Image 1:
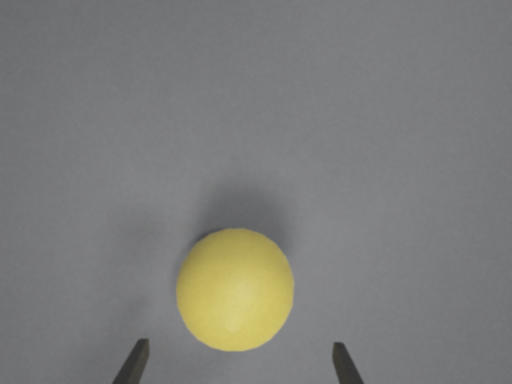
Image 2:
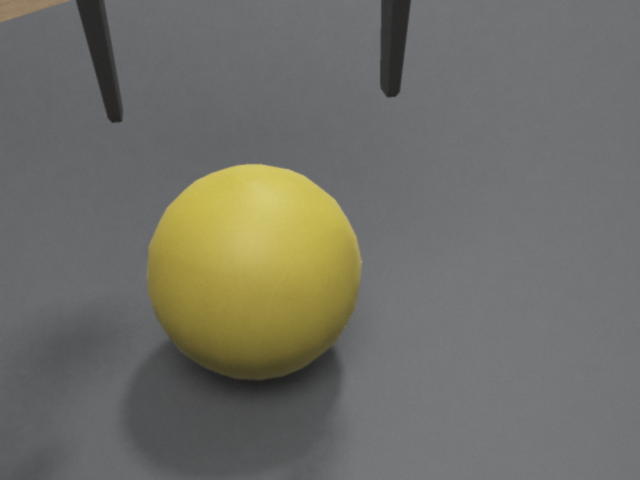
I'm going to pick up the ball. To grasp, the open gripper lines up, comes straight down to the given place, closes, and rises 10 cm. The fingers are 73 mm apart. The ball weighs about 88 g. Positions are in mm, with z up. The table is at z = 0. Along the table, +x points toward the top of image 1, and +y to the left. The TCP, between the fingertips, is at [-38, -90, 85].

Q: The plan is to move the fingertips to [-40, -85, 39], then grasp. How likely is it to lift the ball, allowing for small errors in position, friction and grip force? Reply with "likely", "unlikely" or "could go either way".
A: likely

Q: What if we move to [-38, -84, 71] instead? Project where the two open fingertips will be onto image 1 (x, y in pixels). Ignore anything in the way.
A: [144, 323] and [310, 326]

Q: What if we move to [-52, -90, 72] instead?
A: [161, 350] and [323, 353]

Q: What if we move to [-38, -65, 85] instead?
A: [84, 347] and [269, 351]
